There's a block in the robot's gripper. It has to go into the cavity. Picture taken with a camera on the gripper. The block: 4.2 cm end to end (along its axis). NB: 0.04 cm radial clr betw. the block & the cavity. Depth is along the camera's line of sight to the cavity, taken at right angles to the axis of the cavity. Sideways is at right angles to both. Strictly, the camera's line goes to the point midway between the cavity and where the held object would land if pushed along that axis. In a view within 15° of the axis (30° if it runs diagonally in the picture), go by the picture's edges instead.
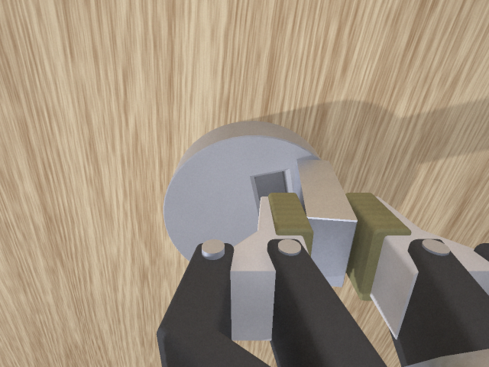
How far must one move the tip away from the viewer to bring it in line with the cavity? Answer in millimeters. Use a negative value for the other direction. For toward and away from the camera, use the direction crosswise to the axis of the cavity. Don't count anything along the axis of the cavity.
2.0
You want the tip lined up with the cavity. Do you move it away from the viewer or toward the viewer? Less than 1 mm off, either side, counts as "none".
away
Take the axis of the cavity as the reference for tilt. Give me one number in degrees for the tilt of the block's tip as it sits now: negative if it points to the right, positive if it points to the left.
-7°
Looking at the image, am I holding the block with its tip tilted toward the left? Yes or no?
No
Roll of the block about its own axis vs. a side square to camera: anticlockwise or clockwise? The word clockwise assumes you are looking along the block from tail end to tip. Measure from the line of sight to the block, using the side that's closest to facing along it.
clockwise
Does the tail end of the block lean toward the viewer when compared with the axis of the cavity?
yes
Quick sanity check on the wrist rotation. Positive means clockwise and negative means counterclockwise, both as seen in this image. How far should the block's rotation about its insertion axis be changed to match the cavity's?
-12°
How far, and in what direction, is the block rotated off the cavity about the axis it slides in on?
12 degrees clockwise
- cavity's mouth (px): (274, 199)
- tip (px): (309, 185)
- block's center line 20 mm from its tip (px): (315, 211)
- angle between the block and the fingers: 8°
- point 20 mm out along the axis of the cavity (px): (281, 229)
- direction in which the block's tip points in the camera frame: [0.13, -0.42, 0.90]
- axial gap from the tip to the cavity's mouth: 1.5 mm
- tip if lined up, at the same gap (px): (275, 201)
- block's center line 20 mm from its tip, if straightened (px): (323, 213)
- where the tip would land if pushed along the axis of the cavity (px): (308, 183)
